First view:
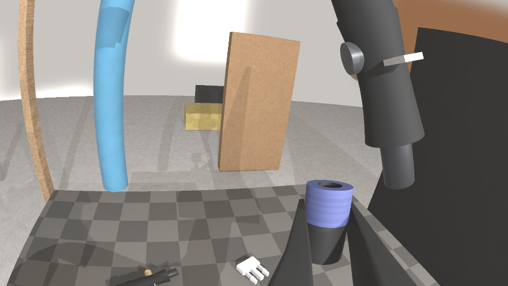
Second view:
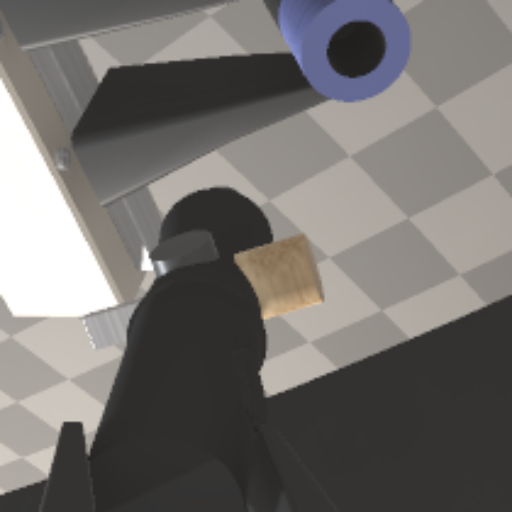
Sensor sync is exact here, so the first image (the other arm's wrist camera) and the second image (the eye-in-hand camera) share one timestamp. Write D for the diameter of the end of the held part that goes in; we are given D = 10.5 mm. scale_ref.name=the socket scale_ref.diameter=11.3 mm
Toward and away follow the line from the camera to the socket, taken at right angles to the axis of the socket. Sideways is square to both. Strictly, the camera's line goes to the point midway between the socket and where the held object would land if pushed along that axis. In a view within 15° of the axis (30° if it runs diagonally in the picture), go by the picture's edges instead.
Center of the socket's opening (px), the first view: (330, 184)
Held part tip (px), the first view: (399, 182)
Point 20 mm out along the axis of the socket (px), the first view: (334, 139)
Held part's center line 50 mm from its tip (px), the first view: (369, 24)
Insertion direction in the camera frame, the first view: [-0.06, 1.00, 0.07]
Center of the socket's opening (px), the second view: (356, 49)
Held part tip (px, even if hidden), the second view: (221, 212)
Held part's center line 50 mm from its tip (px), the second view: (198, 334)
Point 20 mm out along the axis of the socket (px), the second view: (392, 103)
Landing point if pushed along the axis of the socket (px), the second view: (213, 185)
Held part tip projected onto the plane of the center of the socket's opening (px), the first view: (395, 208)

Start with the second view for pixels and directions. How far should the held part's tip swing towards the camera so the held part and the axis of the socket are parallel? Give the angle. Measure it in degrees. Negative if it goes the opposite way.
19

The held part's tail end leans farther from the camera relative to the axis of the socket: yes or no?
No

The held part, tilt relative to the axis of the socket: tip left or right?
Right

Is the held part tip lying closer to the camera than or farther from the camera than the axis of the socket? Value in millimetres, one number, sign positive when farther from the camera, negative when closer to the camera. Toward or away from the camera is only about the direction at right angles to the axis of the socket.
13

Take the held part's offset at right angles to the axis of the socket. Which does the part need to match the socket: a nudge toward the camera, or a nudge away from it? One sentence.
It needs a nudge toward the camera.

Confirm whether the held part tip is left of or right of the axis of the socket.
Left

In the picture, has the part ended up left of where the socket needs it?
Yes
